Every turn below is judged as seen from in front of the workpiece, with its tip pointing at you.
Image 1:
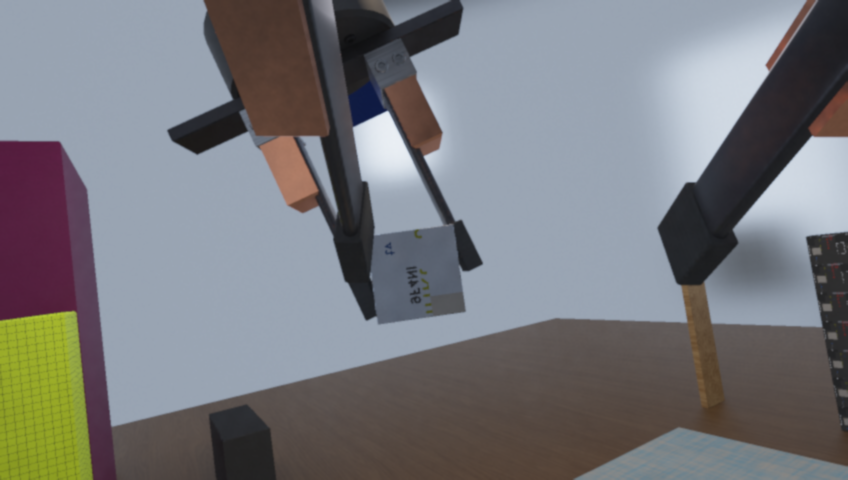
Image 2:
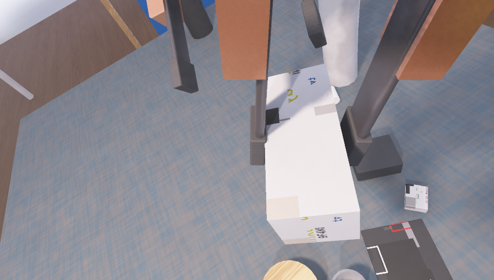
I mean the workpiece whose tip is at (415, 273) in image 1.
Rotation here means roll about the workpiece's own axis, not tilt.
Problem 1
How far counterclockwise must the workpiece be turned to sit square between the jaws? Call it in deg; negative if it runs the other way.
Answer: 18
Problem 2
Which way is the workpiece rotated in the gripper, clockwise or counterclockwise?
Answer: clockwise
